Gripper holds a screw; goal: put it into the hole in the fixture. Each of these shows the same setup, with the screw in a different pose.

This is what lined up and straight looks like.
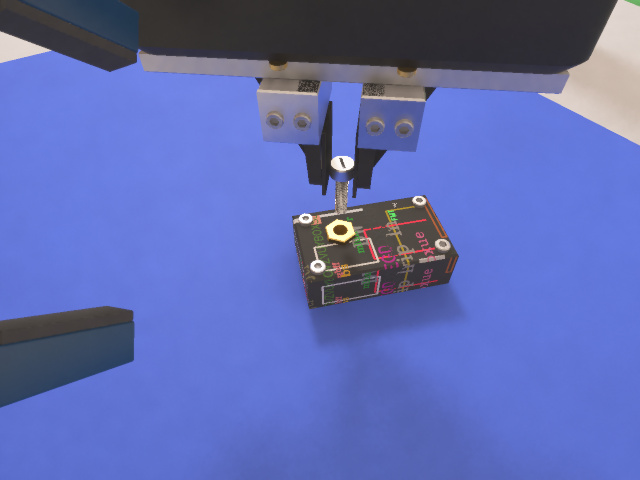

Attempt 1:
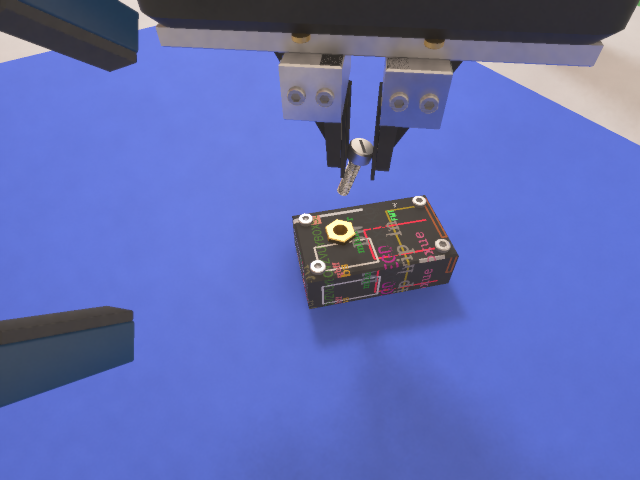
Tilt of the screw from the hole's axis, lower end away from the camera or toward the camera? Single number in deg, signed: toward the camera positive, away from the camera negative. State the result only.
-4
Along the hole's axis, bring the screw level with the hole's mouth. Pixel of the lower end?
(341, 223)

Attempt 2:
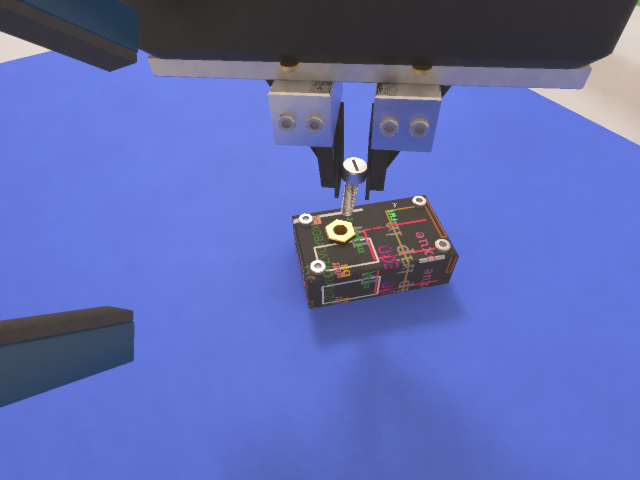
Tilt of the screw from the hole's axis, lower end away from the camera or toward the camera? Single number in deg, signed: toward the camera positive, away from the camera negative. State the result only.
-1
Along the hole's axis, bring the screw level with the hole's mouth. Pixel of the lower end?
(345, 233)

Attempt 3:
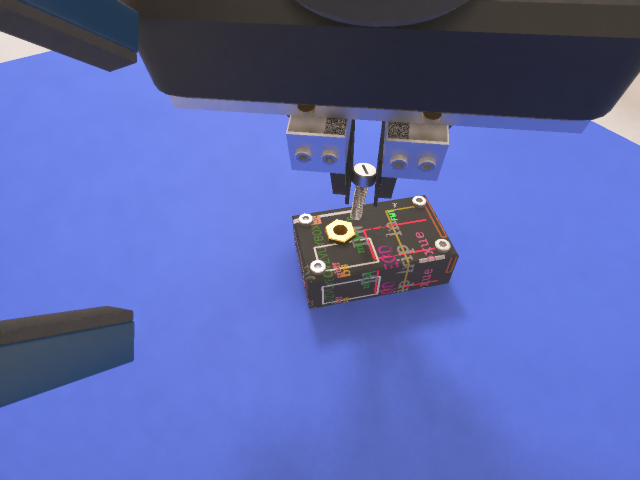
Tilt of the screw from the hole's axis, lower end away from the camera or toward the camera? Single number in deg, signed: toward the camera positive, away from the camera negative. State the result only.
4
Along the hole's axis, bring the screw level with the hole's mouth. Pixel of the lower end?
(355, 225)

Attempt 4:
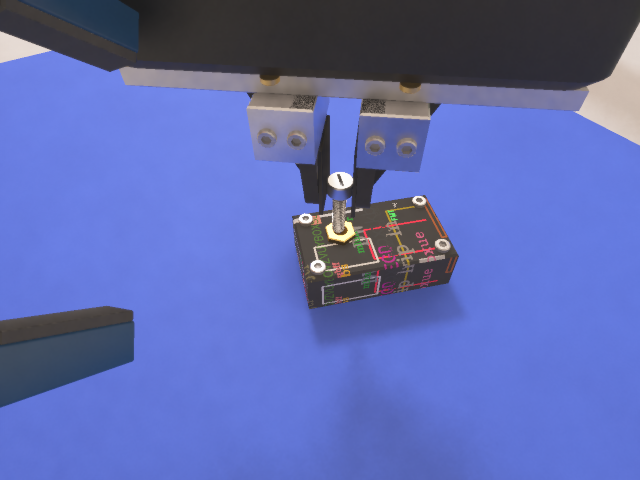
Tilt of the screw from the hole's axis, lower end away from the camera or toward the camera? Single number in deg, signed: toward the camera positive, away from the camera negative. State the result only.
0
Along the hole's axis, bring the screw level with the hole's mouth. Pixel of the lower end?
(337, 251)

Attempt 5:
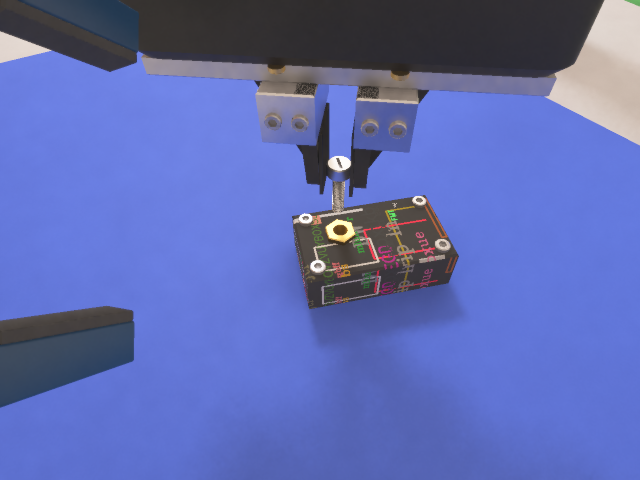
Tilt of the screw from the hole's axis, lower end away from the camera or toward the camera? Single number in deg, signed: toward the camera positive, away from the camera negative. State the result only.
0
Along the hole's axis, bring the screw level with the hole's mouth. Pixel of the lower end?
(337, 224)

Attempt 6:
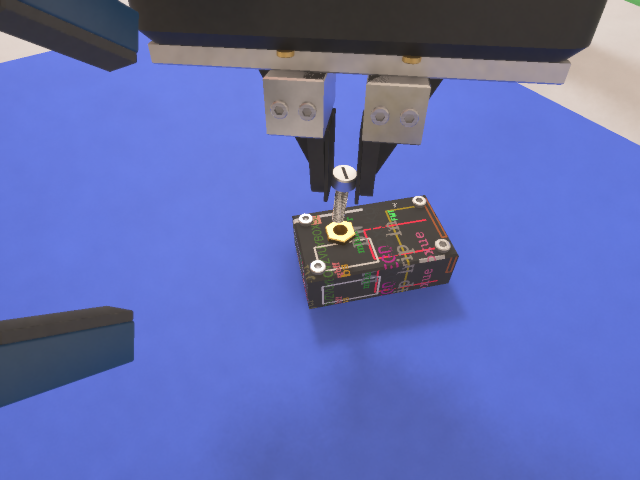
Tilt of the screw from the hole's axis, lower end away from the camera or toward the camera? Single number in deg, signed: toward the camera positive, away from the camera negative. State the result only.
-1
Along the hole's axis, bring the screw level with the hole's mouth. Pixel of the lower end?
(337, 238)

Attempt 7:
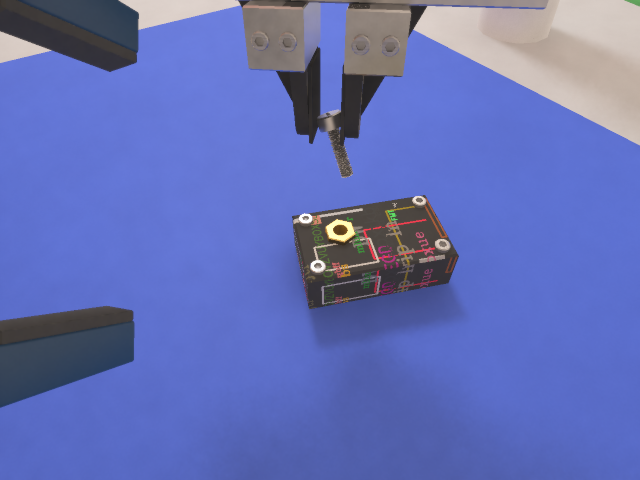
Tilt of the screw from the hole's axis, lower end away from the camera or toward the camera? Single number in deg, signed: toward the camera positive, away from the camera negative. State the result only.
21
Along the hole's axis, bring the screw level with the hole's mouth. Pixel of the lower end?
(345, 223)
